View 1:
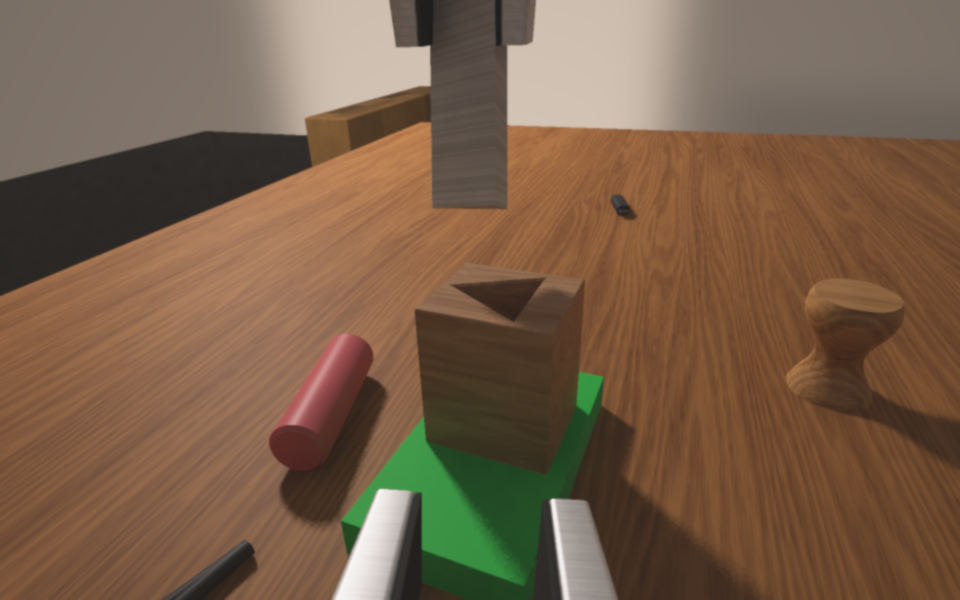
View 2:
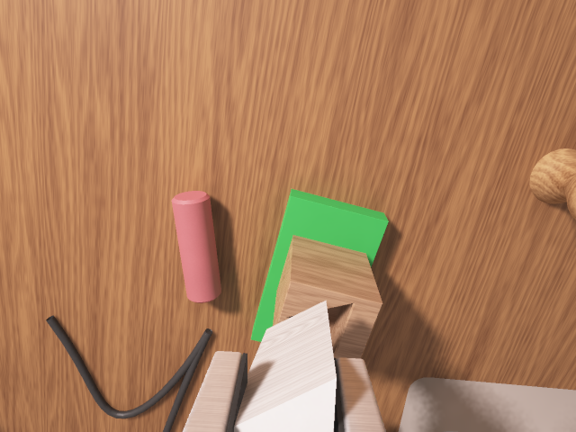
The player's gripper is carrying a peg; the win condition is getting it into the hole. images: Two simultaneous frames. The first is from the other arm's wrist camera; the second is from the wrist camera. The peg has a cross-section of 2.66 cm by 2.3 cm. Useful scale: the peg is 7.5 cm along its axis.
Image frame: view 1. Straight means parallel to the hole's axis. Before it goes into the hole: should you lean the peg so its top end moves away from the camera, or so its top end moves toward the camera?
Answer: toward
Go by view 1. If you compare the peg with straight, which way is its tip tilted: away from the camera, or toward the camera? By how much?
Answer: Toward the camera, 21 degrees
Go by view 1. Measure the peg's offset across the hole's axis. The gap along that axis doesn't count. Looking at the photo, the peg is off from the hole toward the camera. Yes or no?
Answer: No
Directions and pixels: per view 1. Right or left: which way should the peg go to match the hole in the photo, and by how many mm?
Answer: Right, 8 mm
